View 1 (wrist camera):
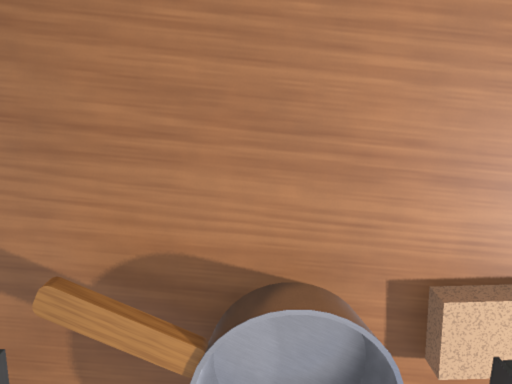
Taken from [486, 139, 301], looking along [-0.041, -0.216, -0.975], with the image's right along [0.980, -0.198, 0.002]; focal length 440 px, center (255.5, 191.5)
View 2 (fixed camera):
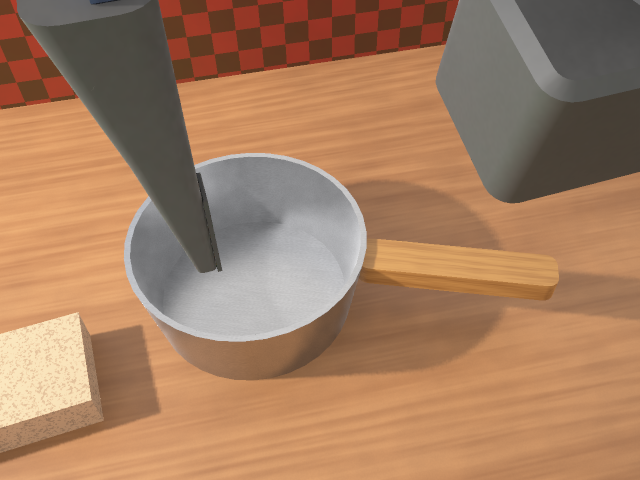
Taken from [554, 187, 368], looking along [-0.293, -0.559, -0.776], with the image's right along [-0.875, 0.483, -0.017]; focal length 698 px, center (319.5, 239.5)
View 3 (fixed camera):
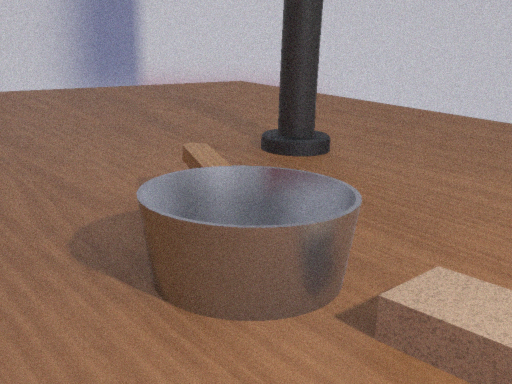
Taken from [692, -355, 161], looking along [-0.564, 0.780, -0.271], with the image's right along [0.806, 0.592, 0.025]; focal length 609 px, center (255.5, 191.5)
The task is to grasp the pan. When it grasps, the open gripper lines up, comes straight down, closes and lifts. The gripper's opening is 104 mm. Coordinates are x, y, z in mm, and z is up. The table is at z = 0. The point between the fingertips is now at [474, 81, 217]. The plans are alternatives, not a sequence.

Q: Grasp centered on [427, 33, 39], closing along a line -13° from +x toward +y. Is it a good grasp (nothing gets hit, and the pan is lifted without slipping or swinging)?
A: No.

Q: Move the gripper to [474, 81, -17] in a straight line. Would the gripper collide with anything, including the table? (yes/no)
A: yes

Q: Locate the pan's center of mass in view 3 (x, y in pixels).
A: [245, 241]
